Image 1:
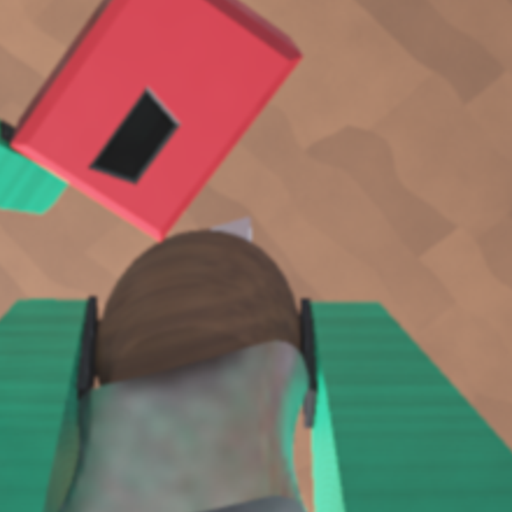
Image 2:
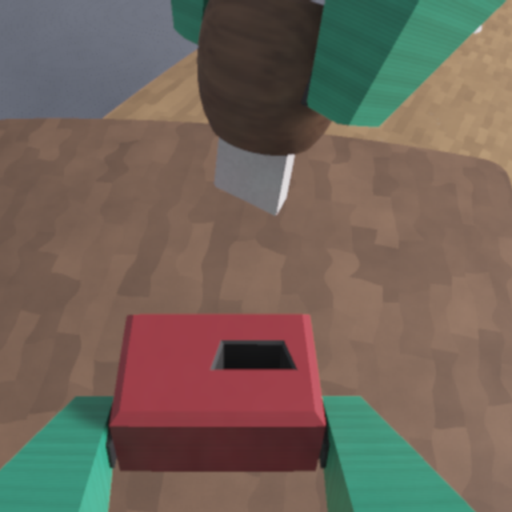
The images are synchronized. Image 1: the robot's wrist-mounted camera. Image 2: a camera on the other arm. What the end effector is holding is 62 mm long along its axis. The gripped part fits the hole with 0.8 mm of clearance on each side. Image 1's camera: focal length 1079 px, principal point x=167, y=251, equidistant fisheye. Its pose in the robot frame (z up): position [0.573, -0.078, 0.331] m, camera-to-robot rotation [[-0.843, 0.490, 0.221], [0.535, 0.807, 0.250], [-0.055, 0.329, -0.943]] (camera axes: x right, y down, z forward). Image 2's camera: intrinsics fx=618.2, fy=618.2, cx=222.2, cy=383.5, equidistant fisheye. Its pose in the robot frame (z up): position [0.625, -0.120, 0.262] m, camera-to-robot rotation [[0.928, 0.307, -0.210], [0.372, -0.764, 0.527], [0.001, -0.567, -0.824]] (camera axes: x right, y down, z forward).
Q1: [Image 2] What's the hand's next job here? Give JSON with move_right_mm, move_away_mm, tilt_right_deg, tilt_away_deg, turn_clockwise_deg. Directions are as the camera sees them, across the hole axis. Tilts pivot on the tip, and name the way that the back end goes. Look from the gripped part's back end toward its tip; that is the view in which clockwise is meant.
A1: {"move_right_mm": 1.3, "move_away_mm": -10.5, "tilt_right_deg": -5, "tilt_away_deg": 6, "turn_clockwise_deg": -35}
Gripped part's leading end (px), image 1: x=210, y=246
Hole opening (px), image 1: x=137, y=141
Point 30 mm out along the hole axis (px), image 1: x=142, y=212
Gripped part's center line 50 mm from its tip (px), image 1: x=181, y=468
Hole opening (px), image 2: x=253, y=354
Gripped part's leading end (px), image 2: x=252, y=194
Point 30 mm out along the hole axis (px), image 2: x=259, y=219
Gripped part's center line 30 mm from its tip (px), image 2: x=277, y=31
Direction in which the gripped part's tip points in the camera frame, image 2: [-0.09, 0.58, 0.81]
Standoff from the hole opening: 28.2 mm
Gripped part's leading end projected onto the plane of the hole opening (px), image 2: x=248, y=316
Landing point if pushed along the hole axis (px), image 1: x=195, y=175
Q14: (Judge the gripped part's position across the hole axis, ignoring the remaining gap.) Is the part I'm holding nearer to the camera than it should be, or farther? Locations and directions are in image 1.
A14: It's farther than it should be.
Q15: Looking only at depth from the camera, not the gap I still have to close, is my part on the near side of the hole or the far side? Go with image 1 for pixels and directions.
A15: It's on the far side.
